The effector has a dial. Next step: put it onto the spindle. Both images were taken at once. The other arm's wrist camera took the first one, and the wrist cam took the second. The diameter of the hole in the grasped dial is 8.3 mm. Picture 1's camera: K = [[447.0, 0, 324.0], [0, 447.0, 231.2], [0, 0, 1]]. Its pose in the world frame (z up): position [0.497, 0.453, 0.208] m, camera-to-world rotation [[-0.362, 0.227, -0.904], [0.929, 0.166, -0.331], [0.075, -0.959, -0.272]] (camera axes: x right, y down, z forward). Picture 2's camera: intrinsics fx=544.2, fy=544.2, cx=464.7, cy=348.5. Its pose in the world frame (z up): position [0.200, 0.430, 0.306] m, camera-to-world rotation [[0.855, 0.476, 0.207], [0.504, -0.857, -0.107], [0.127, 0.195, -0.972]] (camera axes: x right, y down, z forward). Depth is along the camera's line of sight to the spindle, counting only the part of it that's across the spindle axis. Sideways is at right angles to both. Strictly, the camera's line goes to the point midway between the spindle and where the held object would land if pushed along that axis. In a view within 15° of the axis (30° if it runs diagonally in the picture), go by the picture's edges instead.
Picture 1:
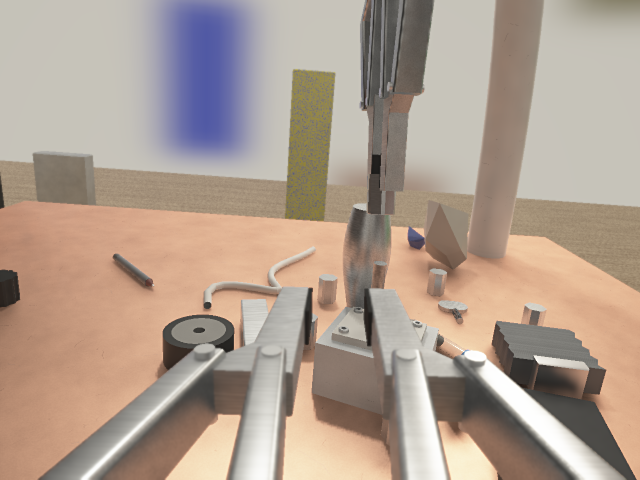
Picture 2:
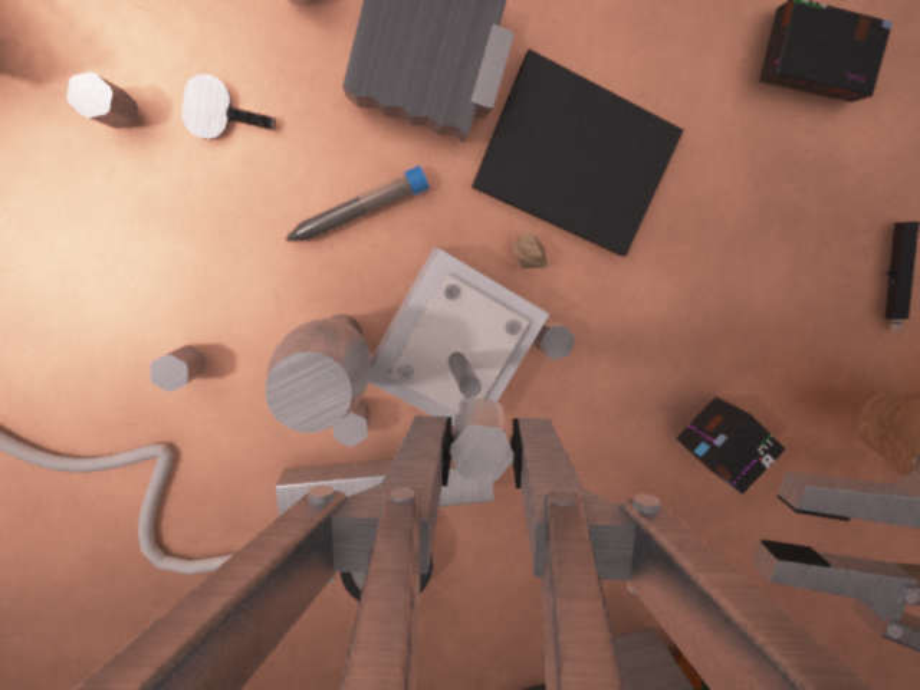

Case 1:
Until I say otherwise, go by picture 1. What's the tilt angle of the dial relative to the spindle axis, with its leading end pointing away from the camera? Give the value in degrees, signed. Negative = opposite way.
-8
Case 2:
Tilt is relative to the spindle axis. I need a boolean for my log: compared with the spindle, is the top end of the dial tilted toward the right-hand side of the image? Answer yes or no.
no
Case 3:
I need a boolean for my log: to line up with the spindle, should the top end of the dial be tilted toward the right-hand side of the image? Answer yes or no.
yes
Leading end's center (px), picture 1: [380, 213]
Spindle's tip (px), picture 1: [380, 263]
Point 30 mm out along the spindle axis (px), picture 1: [386, 214]
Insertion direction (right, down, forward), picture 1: [-0.08, 0.96, 0.27]
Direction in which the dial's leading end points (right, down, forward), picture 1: [-0.03, 0.99, 0.12]
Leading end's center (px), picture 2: [482, 423]
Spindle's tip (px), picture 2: [470, 386]
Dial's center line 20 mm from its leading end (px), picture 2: [481, 449]
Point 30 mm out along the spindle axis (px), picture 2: [483, 413]
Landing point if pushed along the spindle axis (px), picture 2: [468, 395]
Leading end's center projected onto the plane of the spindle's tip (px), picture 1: [374, 262]
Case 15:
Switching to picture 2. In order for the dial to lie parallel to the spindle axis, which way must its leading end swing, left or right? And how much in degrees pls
Left, 9°
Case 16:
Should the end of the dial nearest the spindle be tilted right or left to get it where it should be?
left
